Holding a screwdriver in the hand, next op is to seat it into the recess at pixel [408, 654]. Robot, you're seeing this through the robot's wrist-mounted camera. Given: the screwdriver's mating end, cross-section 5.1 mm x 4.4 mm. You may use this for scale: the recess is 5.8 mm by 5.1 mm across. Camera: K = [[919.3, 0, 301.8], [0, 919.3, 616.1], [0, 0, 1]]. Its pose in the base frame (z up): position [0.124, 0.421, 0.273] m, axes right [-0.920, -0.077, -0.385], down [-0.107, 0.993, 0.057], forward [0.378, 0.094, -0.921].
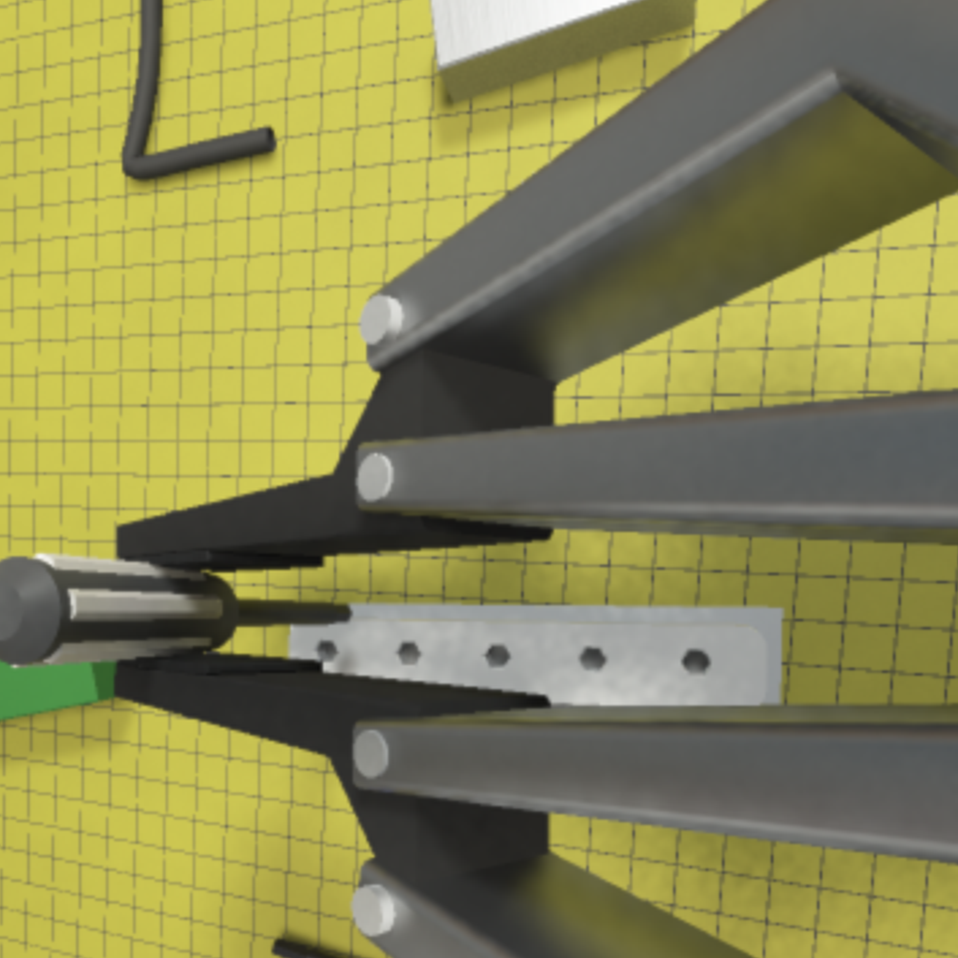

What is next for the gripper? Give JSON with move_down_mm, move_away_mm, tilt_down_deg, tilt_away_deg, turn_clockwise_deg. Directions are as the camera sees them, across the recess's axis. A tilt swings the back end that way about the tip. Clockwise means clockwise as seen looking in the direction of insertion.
{"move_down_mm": 12.9, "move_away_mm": -7.7, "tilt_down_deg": 3, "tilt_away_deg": 0, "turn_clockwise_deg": 0}

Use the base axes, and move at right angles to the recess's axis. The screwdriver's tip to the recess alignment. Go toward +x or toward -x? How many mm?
-x, 11.6 mm

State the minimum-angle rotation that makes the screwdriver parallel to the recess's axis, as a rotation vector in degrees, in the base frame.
[-3, -1, 0]

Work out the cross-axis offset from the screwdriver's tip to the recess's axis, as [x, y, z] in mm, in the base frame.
[-11.6, 9.6, 0.0]

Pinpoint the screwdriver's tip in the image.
(342, 613)

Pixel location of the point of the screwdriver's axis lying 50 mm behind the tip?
(243, 612)

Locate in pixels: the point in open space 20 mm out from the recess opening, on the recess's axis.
(383, 662)

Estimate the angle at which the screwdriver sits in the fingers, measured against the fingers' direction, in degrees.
60°

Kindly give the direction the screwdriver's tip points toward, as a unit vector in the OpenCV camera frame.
[0.40, 0.00, 0.92]

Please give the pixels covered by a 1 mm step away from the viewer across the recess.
4.0

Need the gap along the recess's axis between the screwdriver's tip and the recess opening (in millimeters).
16.6 mm

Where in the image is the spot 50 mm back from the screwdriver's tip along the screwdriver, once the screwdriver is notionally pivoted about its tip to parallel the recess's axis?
(246, 628)
